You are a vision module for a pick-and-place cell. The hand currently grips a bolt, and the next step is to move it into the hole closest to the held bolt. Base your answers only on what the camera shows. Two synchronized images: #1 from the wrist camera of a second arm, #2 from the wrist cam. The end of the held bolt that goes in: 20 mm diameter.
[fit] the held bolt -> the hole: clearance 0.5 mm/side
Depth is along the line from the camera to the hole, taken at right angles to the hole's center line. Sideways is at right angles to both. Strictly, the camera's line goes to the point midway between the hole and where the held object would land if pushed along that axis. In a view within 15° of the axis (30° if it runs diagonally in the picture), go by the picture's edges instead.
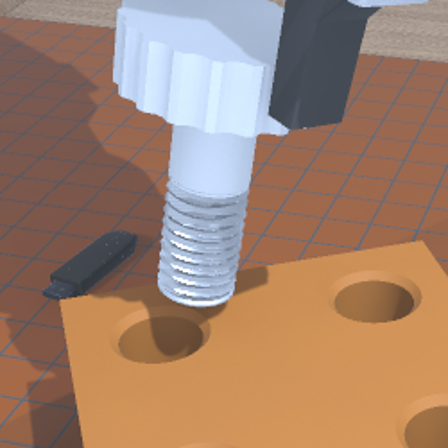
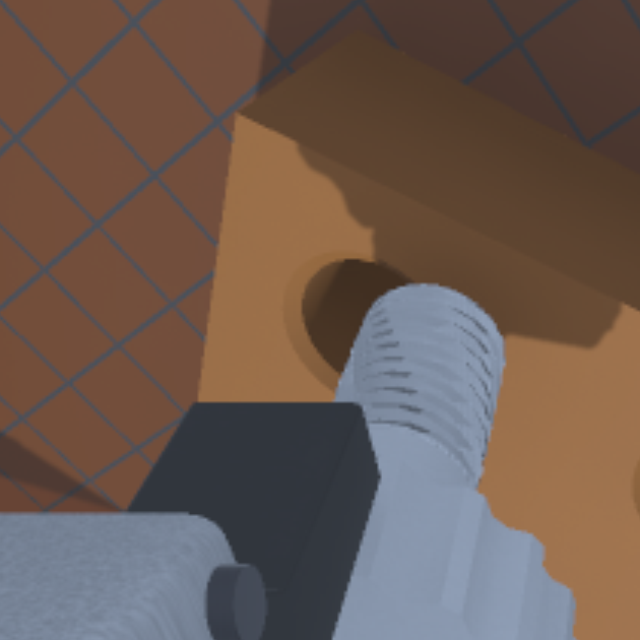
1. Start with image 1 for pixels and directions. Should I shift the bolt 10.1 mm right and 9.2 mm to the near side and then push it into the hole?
Not yet. That move goes the wrong way. Swing the bolt's rear end 11 degrees left, pivoting on its tip. Shift the bolt 10.1 mm left and 9.2 mm to the near side. Then slide it straight in.
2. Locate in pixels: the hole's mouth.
[160, 333]
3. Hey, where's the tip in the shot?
[195, 287]
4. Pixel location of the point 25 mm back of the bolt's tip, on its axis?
[206, 200]
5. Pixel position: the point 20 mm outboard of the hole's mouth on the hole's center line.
[151, 265]
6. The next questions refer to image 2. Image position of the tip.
[434, 344]
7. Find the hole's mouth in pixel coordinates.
[365, 334]
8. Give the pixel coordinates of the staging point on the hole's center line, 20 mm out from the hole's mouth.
[308, 404]
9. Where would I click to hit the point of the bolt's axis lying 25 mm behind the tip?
[402, 458]
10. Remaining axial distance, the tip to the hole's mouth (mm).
6.5 mm
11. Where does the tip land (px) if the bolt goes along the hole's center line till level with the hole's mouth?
[450, 323]
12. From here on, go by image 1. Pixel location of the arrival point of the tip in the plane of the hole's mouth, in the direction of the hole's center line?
[198, 308]
